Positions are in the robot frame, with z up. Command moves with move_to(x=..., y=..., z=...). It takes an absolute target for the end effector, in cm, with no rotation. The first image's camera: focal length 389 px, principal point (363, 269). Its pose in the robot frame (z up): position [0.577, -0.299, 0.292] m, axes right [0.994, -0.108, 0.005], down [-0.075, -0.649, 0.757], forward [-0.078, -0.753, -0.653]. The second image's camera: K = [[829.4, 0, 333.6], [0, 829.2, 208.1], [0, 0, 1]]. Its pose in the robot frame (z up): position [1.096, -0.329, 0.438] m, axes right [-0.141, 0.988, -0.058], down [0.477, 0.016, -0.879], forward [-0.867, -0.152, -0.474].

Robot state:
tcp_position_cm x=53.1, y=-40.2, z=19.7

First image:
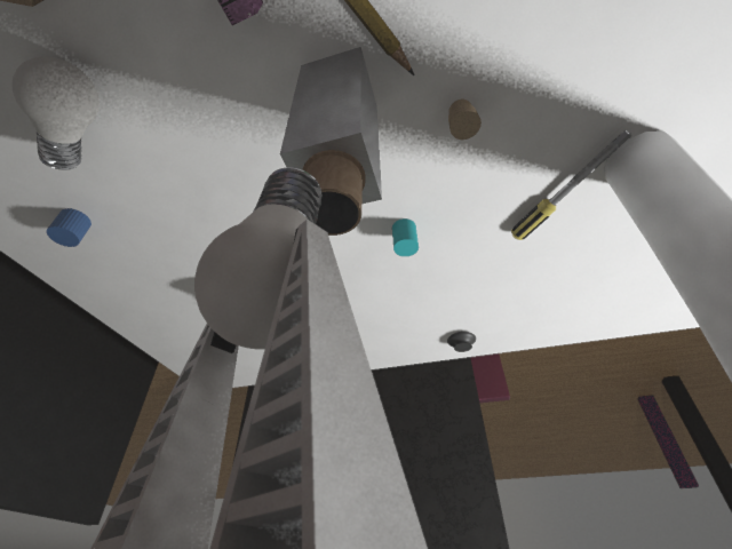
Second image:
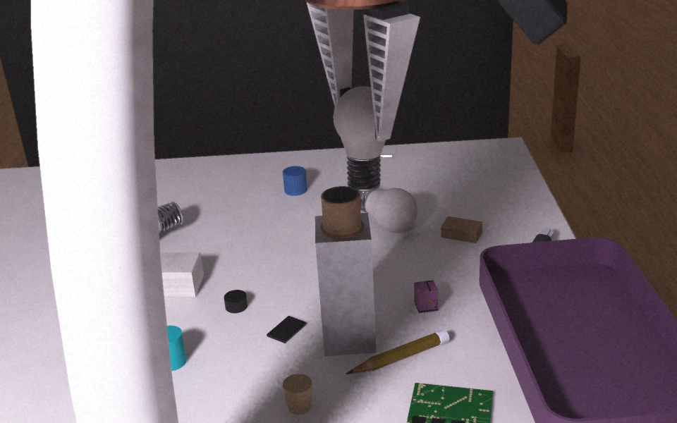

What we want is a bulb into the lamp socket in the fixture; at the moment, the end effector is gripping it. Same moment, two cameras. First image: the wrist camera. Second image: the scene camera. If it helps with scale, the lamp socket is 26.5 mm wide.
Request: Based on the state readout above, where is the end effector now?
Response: x=53.1, y=-40.2, z=19.7
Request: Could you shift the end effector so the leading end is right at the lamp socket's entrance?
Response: move_to(x=54.5, y=-41.8, z=19.6)
